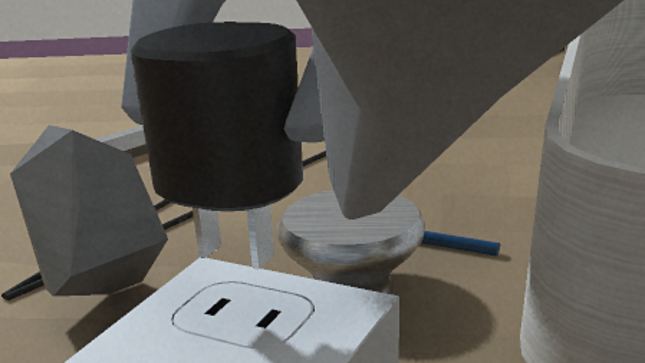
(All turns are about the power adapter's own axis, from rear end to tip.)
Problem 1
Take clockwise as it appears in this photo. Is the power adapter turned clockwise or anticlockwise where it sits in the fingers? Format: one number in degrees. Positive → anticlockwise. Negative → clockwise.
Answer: 0
